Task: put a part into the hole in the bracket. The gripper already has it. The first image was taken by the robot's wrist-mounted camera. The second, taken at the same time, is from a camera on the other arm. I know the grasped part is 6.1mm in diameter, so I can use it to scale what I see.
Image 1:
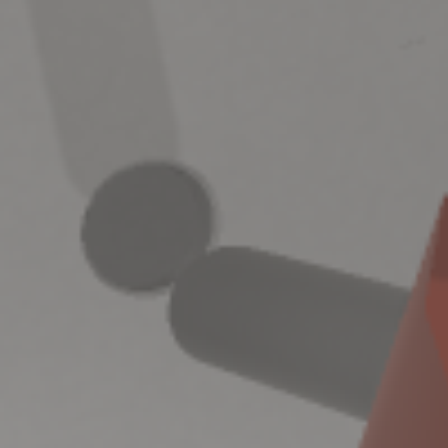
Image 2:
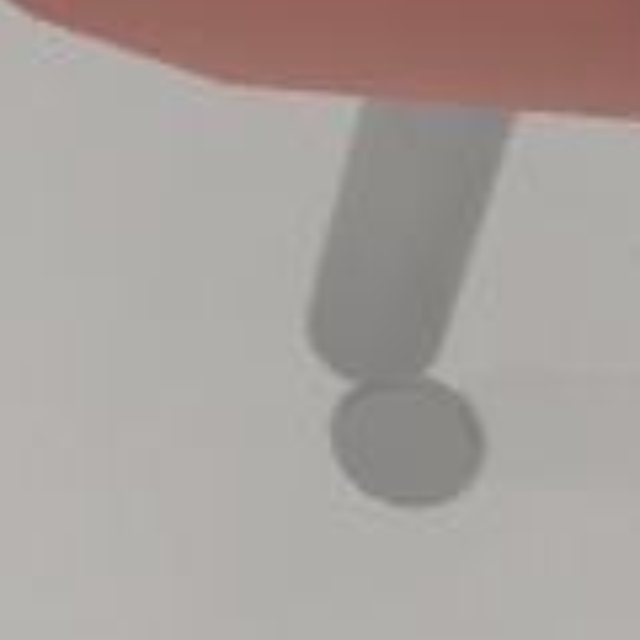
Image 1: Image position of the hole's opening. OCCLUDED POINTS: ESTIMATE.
(151,228)

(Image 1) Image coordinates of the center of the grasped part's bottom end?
(222,304)

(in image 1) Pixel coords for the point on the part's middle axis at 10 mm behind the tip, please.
(321,334)

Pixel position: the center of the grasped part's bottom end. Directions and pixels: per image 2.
(373,333)

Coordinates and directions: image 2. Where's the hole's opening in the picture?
(409,434)

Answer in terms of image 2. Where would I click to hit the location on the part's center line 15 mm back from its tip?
(425,151)

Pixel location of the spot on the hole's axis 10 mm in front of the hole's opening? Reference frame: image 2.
(443,328)

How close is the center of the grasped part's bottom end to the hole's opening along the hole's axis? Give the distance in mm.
8 mm

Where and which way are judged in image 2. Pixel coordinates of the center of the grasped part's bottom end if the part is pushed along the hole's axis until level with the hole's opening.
(347,420)

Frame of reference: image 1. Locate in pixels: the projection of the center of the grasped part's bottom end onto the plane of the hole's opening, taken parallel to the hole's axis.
(151,282)

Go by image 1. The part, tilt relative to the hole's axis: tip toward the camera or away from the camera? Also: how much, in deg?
0°

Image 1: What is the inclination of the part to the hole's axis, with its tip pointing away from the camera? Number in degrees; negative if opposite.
0
